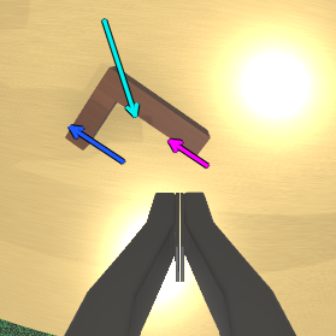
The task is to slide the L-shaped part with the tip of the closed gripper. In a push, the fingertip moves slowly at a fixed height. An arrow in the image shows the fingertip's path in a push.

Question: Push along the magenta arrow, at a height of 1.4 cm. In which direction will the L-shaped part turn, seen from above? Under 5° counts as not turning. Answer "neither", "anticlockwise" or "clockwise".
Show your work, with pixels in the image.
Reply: The push goes from [206, 165] to [170, 141].
In the image, it goes mostly left.
The center of mass is at [132, 112].
The push's line passes through the center of mass.
Pushing left, through the center of mass, slides it with almost no turn.
Answer: neither
